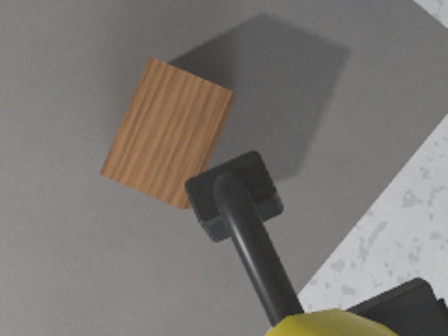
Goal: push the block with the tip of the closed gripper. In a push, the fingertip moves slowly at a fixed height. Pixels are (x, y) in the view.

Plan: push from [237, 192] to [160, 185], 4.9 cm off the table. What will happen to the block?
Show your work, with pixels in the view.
In the view, it goes mostly left.
The center of mass is at [170, 135].
The push's line passes below the center of mass.
Pushing left, below the center of mass, turns it clockwise.
Answer: It slides, and turns clockwise by about 30° (seen from above).
